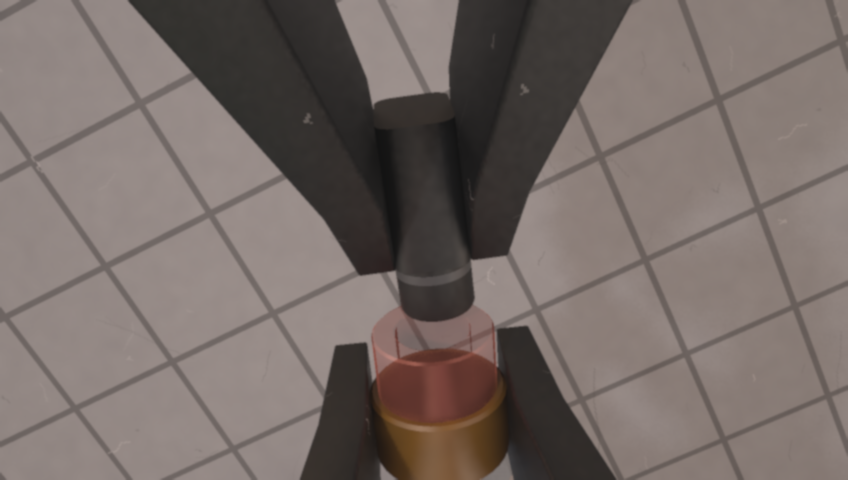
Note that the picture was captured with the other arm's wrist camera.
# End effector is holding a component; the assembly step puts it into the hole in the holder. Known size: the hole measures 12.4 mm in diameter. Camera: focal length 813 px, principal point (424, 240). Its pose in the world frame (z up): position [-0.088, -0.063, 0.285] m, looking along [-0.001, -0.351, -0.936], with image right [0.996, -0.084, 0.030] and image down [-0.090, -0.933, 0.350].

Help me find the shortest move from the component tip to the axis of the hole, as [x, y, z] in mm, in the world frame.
[-1.3, -0.1, 1.4]
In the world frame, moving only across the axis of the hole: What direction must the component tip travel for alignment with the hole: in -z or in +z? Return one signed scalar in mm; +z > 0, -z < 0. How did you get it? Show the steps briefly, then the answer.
Move right ≈ -1.3 mm, along [1.00, 0.00, 0.00]
Move away from the camera ≈ -1.4 mm, along [0.00, 0.09, -1.00]
z: -1.3 × 0.0 + -1.4 × -1.0 = 1.4 mm
Answer: 1.4
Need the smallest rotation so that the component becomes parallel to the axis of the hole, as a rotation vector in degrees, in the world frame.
[1, 0, -2]
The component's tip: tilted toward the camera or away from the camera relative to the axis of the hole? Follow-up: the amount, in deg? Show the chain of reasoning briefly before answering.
If it were straight, the component would be seen about 60° from end-on
It's seen about 61° from end-on
Its back end leans 61 - 60 = 1° away from the camera, so its tip points toward the camera
Answer: Toward, 1 deg
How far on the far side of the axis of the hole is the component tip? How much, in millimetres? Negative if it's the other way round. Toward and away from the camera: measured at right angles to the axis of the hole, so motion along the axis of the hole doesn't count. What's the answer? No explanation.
1.4
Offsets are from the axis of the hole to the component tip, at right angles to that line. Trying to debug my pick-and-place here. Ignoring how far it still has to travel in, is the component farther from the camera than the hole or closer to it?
Farther
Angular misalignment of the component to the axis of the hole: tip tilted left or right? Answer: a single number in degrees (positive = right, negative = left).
2
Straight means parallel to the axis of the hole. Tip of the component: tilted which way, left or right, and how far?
2° to the right
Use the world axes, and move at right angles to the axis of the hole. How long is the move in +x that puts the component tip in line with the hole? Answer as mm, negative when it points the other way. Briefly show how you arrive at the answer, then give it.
Move right ≈ -1.3 mm, along [1.00, 0.00, 0.00]
Move away from the camera ≈ -1.4 mm, along [0.00, 0.09, -1.00]
x: -1.3 × 1.0 + -1.4 × 0.0 = -1.3 mm
Answer: -1.3
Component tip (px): (438, 303)
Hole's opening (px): (432, 328)
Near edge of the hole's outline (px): (434, 349)
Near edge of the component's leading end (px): (439, 321)
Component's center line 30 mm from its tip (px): (414, 126)
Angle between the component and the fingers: 42 deg
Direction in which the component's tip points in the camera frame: [0.12, 0.90, 0.42]
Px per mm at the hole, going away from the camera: 3.3
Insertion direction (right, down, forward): [0.08, 0.90, 0.43]
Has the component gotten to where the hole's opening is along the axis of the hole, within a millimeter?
No
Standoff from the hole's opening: 3.8 mm
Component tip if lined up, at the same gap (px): (430, 308)
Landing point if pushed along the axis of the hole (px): (439, 323)
